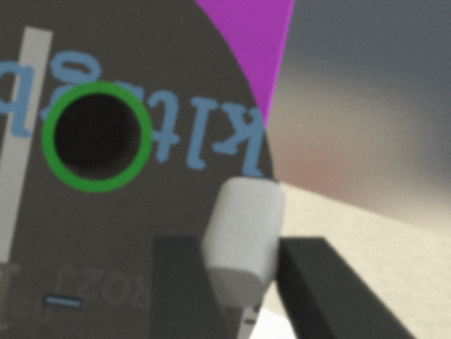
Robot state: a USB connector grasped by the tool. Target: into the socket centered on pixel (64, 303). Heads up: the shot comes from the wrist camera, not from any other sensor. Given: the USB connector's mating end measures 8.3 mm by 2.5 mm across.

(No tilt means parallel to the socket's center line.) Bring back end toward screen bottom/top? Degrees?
Toward screen top, 9.4°
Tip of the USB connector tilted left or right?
Right
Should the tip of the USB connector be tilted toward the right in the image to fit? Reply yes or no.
no
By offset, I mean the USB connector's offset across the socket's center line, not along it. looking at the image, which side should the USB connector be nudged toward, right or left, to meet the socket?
left
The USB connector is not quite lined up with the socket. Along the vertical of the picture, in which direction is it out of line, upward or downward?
Upward
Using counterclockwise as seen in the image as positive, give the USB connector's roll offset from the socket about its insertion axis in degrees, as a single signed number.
10.3
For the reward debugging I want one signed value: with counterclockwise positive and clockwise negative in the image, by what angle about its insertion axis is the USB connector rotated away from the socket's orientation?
10.3°
